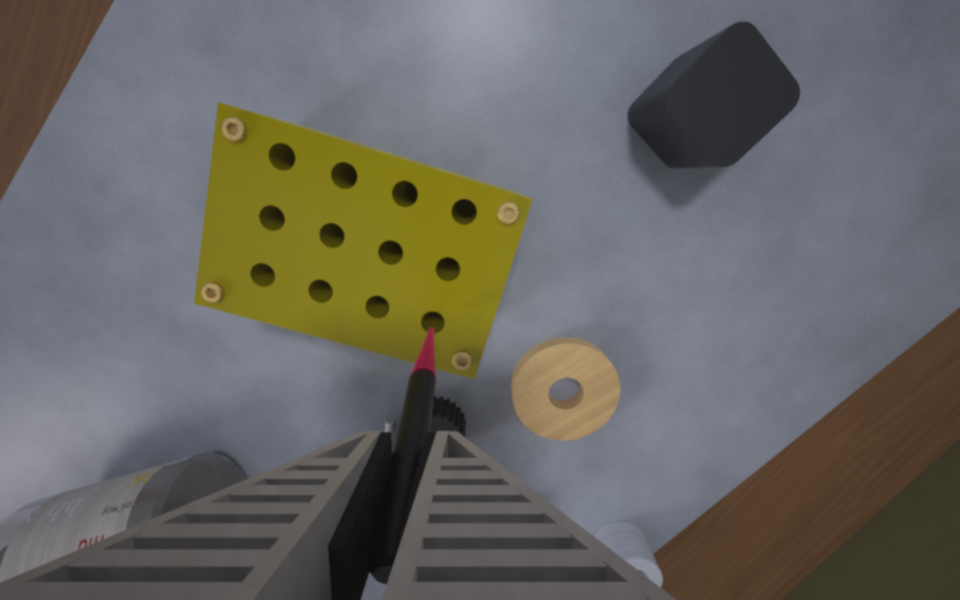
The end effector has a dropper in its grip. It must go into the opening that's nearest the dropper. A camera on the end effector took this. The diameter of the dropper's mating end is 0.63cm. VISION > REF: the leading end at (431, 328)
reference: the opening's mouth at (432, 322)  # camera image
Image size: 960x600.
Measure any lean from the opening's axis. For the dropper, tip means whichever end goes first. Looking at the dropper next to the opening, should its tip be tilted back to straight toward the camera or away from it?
Its tip should be tilted back away from the camera.
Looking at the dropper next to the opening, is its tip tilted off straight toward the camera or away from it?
Its tip is tilted off toward the camera.
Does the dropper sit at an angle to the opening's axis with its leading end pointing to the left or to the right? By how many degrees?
Left, 4 degrees
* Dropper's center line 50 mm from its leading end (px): (407, 465)
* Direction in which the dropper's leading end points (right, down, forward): [-0.01, -0.45, 0.89]
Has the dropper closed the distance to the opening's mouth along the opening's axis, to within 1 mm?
No
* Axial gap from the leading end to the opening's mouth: 5.2 mm
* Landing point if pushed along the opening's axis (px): (433, 323)
